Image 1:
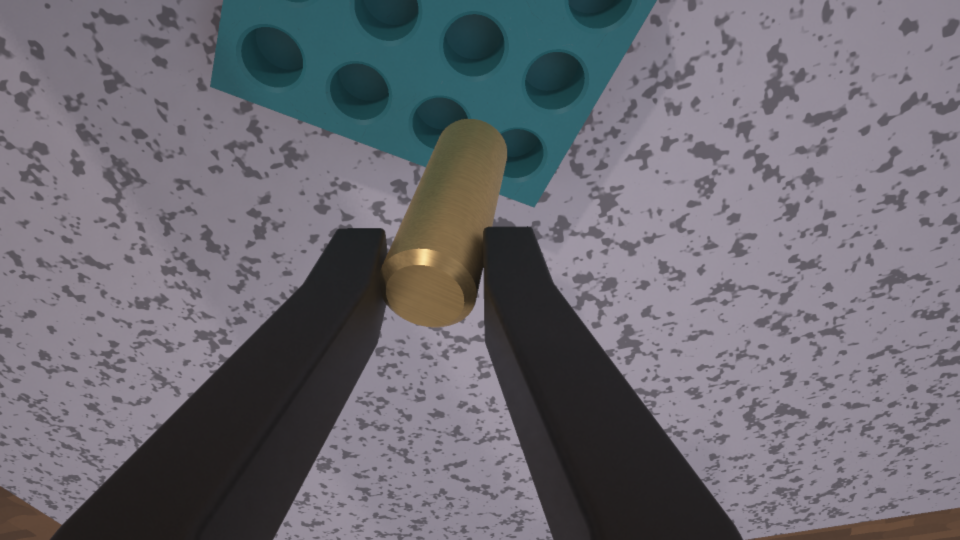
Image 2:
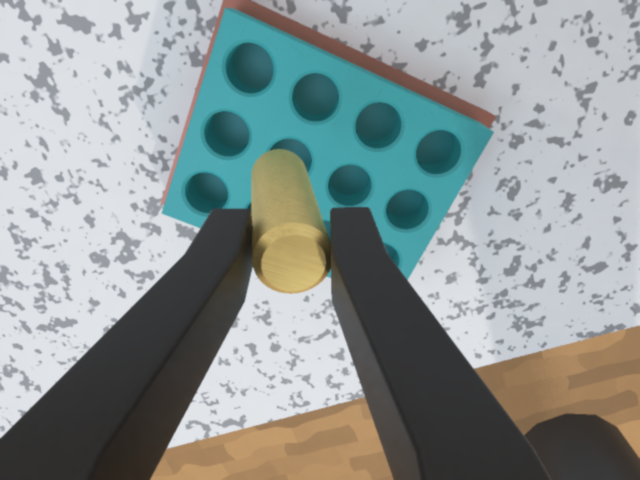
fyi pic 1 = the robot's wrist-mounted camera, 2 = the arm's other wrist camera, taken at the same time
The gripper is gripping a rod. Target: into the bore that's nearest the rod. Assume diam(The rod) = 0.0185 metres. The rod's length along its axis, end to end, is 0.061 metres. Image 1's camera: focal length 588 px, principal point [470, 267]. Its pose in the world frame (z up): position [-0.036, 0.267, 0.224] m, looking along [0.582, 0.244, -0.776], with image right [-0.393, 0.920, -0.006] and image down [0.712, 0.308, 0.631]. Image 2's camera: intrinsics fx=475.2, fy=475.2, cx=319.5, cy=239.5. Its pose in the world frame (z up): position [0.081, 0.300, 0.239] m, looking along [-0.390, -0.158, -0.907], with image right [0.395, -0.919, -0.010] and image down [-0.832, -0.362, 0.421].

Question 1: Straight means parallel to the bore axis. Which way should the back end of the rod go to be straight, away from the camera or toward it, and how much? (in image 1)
Away from the camera, 2 degrees.
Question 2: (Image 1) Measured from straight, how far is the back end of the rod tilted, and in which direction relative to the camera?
2°, toward the camera
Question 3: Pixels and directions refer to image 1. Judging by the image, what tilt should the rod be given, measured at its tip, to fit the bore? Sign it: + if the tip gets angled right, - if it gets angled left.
-8°
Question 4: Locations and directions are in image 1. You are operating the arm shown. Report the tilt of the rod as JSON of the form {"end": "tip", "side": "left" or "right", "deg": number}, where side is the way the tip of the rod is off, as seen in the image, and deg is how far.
{"end": "tip", "side": "right", "deg": 8}
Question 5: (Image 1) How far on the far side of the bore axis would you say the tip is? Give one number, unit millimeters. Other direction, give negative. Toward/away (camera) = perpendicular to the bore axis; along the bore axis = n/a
9.4
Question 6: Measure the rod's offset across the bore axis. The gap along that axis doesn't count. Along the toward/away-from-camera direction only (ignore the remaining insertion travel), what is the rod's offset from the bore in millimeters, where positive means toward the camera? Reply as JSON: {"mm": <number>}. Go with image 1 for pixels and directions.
{"mm": -9.4}
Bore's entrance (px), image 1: [473, 47]
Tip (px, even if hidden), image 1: [472, 149]
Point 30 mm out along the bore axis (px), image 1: [473, 84]
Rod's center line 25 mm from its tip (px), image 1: [457, 196]
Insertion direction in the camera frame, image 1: [0.01, -0.63, 0.78]
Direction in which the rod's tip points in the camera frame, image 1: [0.15, -0.60, 0.79]
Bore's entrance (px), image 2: [289, 161]
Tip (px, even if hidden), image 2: [279, 174]
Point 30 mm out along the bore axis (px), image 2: [284, 182]
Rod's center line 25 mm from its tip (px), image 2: [283, 202]
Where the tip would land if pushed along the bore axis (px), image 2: [289, 140]
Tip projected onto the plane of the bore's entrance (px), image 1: [473, 76]
